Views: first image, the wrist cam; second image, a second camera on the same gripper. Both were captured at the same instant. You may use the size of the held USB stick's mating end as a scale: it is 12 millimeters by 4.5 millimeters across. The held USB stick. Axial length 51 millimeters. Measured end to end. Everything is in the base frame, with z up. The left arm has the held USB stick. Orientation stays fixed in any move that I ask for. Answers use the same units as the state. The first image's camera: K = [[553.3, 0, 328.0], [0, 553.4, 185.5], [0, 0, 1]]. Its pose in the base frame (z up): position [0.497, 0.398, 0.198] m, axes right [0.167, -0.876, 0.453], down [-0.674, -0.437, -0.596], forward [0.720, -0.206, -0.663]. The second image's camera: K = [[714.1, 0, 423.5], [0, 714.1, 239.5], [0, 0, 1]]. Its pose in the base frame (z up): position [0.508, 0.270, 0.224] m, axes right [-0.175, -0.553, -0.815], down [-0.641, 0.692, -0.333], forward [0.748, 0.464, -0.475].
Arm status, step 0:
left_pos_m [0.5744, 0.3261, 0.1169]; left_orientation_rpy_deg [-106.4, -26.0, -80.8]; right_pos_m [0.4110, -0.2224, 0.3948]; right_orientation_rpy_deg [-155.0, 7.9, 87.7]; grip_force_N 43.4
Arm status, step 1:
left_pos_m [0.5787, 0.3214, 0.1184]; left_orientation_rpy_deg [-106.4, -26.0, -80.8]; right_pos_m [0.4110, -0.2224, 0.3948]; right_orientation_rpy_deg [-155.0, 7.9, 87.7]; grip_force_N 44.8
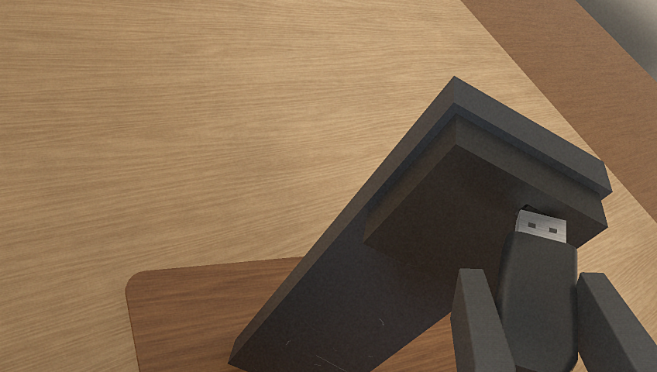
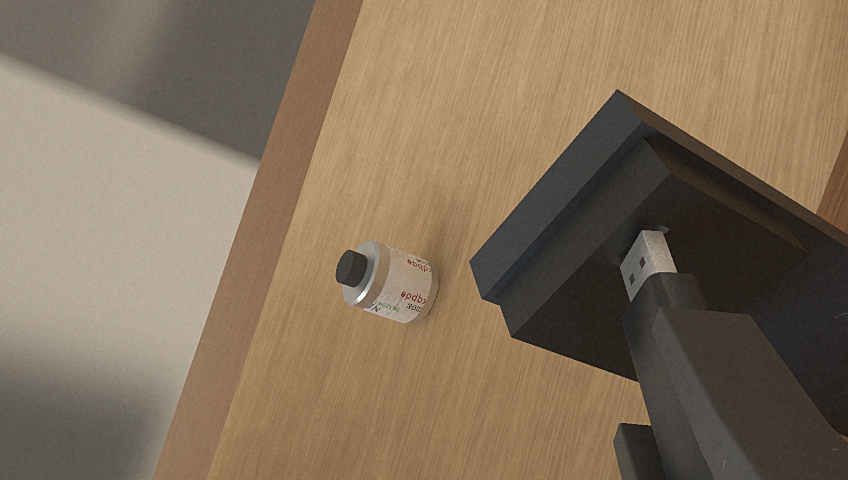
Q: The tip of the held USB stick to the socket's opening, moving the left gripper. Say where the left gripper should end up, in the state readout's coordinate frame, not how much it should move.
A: [0.5800, 0.3214, 0.1177]
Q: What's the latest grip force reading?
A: 44.8 N
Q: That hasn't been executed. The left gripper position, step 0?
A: [0.5744, 0.3261, 0.1169]
